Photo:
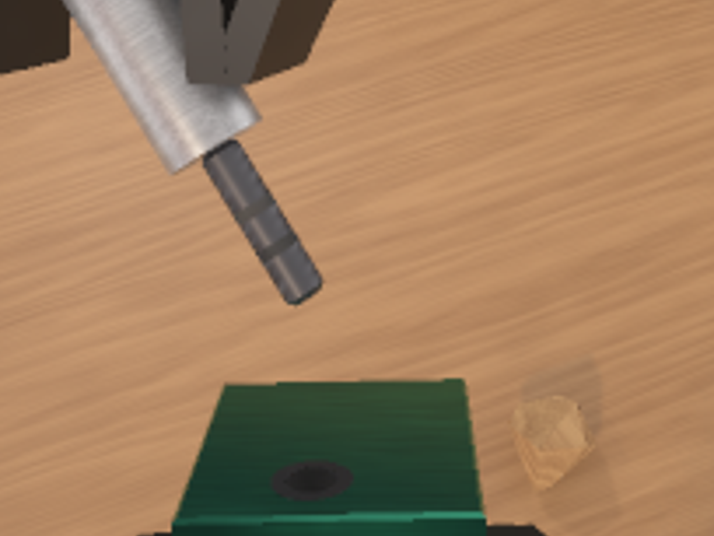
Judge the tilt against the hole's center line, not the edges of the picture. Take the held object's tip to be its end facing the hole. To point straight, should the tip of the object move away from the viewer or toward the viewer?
away
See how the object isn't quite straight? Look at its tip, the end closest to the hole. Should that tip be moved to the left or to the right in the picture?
Left
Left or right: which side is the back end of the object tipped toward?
Left
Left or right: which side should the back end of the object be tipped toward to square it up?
Right
